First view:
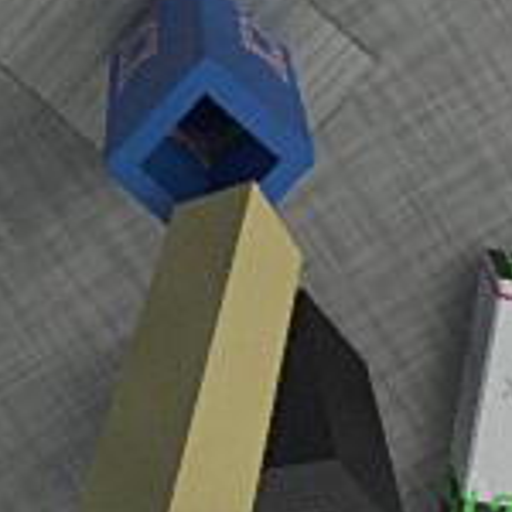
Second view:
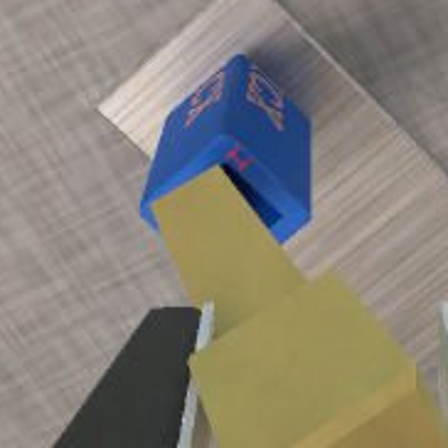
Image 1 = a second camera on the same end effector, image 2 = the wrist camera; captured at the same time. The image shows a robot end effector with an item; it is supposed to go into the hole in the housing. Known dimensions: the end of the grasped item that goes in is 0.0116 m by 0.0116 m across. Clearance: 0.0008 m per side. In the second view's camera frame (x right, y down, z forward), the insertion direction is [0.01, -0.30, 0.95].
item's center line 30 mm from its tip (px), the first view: (183, 440)
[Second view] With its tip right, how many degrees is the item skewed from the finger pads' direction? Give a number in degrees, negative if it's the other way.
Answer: -16
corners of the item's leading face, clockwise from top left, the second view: (148, 204), (217, 164), (252, 229), (184, 269)
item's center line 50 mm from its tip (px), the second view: (284, 359)
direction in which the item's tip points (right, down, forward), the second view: [-0.26, -0.06, 0.96]
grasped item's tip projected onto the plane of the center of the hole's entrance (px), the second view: (206, 188)
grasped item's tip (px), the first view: (238, 230)
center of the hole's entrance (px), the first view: (209, 163)
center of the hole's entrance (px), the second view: (224, 214)
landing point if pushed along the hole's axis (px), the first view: (233, 196)
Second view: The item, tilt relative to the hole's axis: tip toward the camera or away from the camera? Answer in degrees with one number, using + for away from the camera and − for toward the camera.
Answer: +16
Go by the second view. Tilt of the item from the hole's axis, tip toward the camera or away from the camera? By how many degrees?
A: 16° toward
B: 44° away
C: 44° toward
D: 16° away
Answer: D
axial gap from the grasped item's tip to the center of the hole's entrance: 8.5 mm
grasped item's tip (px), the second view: (201, 217)
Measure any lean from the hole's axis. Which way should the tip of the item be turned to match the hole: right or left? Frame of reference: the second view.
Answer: Right
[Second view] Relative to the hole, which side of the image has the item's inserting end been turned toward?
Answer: Left
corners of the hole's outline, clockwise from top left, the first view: (205, 92), (281, 159), (213, 233), (137, 166)
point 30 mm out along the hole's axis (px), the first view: (221, 294)
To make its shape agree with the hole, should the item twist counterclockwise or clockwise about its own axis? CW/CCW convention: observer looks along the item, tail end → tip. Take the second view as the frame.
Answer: counterclockwise
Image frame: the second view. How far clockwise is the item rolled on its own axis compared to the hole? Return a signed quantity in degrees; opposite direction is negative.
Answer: +18
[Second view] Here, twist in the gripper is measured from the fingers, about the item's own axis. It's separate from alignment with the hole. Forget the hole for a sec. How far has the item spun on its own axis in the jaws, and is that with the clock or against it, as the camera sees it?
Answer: 26 degrees against the clock
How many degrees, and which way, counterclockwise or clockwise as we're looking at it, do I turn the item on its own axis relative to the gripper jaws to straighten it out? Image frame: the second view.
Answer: 26 degrees clockwise
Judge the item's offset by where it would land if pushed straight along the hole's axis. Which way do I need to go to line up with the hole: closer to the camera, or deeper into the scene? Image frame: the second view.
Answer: Deeper into the scene.
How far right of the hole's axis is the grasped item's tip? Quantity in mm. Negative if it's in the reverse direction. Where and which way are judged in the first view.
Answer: +2.7
